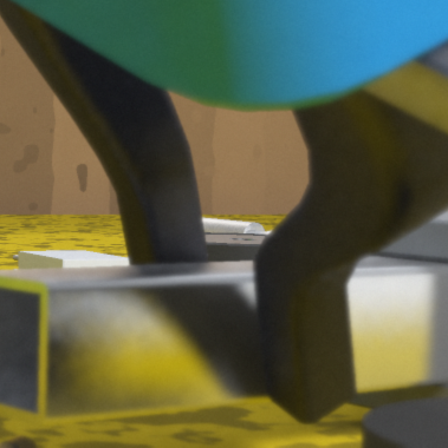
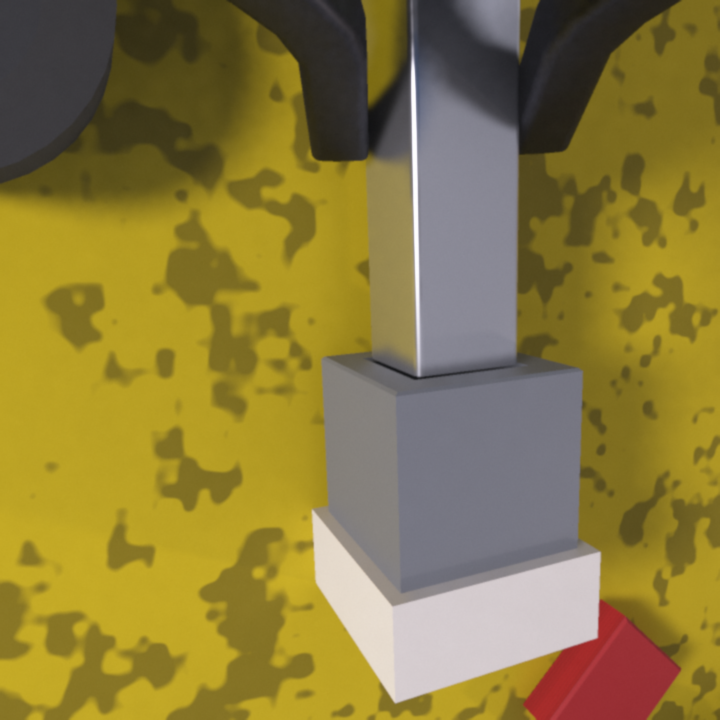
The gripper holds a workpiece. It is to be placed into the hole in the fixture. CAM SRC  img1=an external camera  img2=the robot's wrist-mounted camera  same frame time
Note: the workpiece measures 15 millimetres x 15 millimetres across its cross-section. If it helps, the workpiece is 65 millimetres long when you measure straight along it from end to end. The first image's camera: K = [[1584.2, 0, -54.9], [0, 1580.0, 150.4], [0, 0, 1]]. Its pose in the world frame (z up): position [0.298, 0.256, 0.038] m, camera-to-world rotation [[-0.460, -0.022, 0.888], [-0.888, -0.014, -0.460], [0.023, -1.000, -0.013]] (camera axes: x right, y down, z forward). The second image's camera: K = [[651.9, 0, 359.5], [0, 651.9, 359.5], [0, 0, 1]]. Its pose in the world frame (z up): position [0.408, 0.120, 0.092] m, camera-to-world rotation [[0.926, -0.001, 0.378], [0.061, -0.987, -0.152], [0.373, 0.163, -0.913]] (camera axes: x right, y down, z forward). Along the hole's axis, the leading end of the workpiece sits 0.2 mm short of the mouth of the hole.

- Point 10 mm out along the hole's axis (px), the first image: x=360, y=322
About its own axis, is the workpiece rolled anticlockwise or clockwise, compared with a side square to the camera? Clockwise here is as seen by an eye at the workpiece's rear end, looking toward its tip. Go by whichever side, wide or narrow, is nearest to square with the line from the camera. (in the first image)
Clockwise
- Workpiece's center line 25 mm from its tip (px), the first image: x=274, y=327
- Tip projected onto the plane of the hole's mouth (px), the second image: x=441, y=361
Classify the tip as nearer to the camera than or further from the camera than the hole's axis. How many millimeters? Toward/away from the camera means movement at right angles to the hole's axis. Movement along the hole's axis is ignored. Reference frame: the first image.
0.0 mm
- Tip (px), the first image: x=413, y=317
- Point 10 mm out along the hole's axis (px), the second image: x=440, y=288
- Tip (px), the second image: x=441, y=360
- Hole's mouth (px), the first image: x=414, y=318
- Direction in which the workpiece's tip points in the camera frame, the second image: [0.04, 0.98, 0.19]
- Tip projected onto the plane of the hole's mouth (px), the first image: x=414, y=317
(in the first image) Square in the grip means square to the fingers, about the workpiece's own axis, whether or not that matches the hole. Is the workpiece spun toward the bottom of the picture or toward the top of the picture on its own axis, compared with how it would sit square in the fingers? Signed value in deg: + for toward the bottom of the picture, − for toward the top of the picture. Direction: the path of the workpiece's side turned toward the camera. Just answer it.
-22
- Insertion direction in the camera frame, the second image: [0.04, 0.98, 0.19]
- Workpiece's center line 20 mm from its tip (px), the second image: x=439, y=210
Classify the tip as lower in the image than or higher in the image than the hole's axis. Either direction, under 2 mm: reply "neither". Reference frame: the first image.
neither
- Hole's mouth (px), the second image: x=441, y=361
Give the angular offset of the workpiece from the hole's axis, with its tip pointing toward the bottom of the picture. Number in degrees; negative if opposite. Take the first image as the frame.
0
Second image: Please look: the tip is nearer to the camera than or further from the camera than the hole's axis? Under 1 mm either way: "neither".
neither
